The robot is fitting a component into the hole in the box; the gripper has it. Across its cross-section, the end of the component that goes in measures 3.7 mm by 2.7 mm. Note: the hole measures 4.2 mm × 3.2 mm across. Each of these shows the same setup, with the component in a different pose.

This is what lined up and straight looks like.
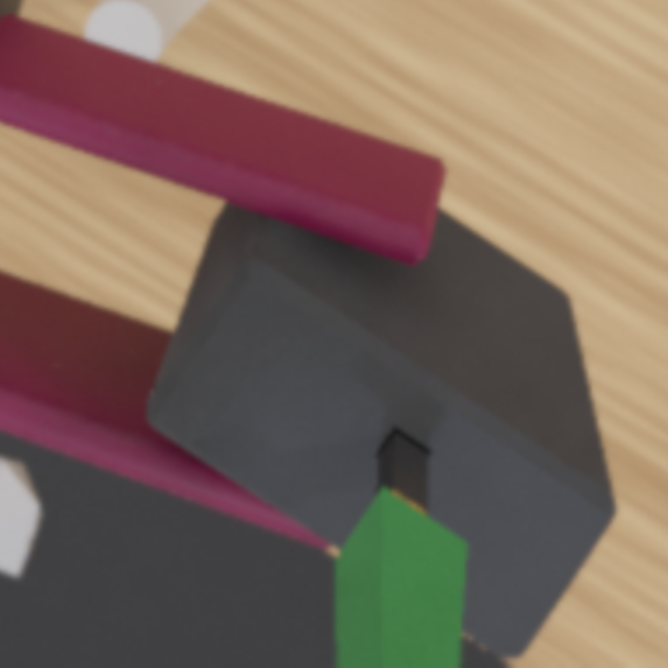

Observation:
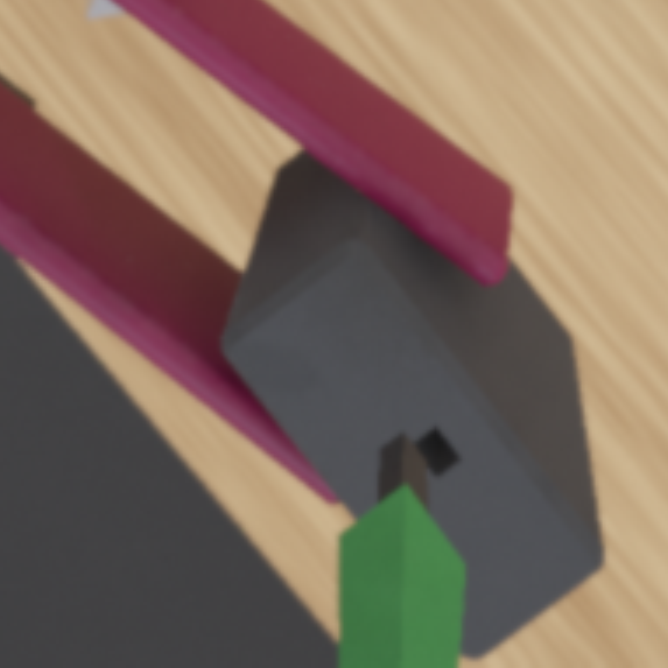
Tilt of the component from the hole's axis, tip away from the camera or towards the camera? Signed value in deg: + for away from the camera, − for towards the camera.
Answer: 2
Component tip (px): (403,454)
